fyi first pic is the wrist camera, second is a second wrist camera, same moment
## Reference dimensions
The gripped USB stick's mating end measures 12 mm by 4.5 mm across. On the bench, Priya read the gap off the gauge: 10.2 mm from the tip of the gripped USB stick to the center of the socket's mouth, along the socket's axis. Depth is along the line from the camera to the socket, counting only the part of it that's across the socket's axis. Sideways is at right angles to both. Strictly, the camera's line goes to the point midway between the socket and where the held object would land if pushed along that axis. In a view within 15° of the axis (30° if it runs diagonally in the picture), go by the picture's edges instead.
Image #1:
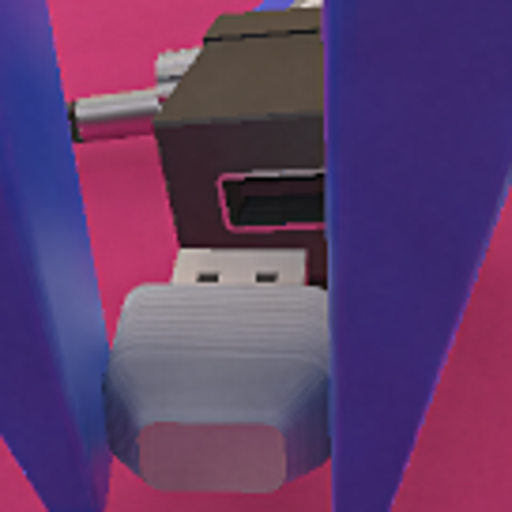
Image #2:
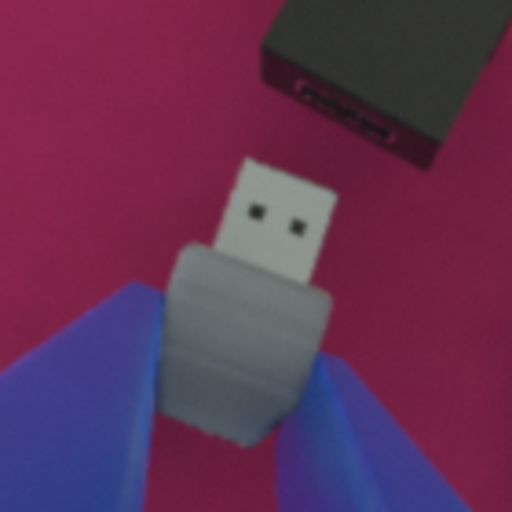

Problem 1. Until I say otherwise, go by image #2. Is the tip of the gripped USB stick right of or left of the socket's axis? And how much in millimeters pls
left, 2 mm
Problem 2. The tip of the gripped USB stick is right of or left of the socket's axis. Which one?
left
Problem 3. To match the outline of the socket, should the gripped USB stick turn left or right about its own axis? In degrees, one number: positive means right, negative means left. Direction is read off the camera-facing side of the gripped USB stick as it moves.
-8.3
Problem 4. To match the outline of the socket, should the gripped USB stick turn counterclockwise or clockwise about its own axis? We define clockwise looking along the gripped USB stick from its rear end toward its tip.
counterclockwise
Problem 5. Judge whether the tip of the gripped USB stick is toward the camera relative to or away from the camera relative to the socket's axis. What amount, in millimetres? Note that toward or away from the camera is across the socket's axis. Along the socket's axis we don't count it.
away, 2 mm
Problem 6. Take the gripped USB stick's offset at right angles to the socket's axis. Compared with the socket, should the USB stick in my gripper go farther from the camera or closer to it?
It should go closer to the camera.
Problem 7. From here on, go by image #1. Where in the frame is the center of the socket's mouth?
(287, 200)
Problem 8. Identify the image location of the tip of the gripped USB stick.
(243, 270)
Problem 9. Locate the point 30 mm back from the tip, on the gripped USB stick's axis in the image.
(213, 449)
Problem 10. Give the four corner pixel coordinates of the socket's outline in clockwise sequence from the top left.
(221, 178), (347, 172), (354, 221), (230, 227)
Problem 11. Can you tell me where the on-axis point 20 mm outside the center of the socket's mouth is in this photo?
(234, 304)
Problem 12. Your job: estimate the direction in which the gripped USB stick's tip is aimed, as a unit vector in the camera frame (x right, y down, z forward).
[0.07, -0.64, 0.76]
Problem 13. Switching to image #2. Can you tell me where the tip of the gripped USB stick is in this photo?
(289, 177)
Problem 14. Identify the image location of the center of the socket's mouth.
(345, 111)
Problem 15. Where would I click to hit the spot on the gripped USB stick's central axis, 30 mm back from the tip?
(207, 420)
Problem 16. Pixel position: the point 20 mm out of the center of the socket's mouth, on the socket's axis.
(266, 254)
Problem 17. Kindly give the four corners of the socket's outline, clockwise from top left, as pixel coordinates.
(301, 82), (392, 132), (388, 141), (300, 92)
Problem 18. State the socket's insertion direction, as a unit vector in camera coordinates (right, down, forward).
[0.50, -0.81, 0.30]
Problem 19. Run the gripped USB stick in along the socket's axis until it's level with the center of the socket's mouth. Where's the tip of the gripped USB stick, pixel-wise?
(329, 106)
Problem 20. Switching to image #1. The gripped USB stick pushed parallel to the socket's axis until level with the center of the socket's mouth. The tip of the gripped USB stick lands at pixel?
(269, 219)
